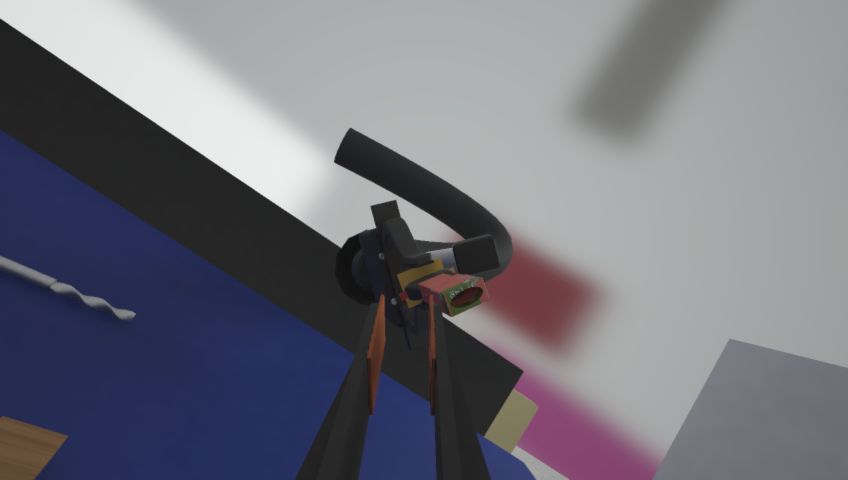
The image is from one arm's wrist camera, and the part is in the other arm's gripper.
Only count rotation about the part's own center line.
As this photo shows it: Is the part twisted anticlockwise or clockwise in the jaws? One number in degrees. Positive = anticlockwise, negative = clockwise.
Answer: 4.8

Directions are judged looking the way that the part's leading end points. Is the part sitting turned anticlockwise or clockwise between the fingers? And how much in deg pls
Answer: clockwise, 4.8°
